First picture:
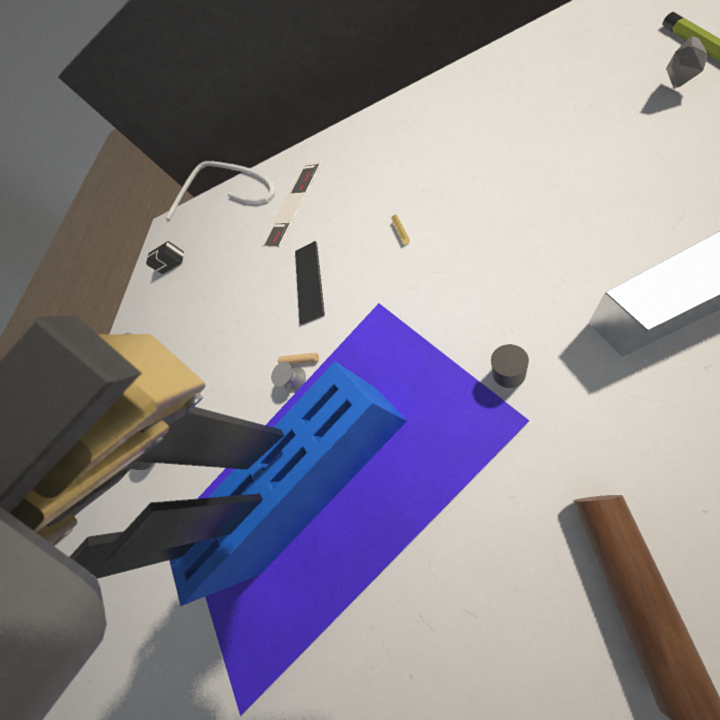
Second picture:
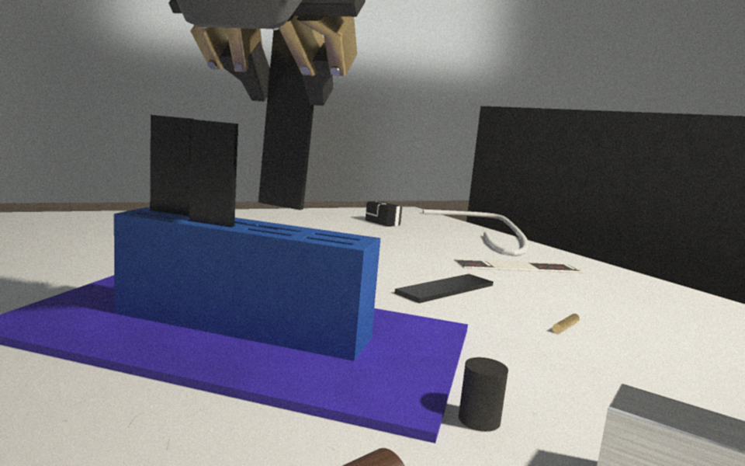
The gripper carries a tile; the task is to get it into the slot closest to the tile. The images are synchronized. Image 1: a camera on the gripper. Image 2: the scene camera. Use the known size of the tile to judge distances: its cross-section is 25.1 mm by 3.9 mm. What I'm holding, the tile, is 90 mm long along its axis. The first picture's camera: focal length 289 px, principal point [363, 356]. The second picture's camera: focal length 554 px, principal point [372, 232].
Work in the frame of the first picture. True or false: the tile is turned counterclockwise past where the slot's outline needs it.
False
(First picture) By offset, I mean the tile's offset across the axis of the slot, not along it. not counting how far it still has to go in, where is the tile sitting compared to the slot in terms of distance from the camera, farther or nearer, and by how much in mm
nearer, 3.4 mm
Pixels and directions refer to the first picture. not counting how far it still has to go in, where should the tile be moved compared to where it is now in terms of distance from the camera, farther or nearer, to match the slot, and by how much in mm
farther, 3.4 mm
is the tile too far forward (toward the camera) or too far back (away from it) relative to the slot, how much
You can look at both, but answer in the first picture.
too far forward, 3.4 mm
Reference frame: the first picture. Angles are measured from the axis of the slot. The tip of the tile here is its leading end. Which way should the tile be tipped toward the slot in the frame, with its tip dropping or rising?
rising
